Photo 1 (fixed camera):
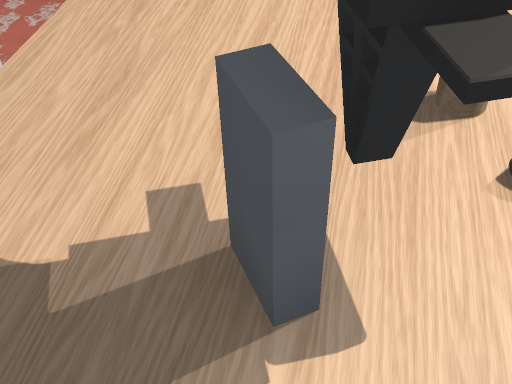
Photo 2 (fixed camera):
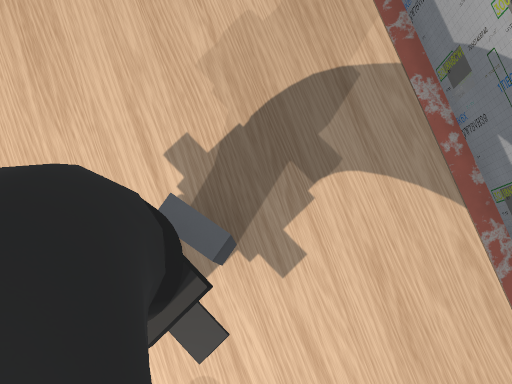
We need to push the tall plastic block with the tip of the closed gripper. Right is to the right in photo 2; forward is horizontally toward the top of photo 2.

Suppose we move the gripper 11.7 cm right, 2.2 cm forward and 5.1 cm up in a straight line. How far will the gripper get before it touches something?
About 2.4 cm
